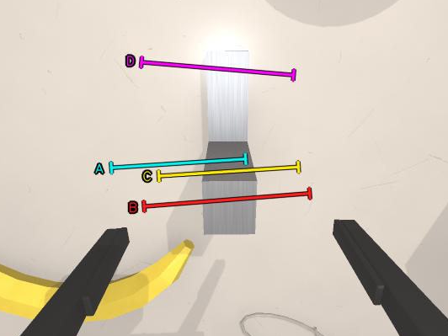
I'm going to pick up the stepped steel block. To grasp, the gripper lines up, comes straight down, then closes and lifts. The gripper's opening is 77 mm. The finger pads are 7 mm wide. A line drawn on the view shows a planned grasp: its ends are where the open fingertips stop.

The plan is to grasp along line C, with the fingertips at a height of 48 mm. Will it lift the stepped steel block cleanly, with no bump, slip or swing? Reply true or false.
true
